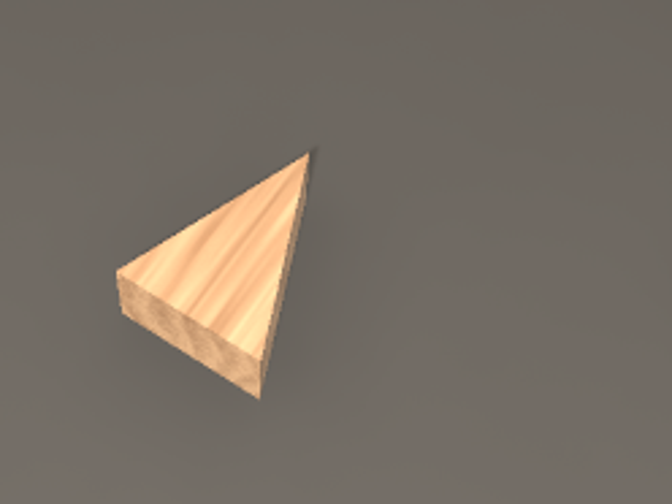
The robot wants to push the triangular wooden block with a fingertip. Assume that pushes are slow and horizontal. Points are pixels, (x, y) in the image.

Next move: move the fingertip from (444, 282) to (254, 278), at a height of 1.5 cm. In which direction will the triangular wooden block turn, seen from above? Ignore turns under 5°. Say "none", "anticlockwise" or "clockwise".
none
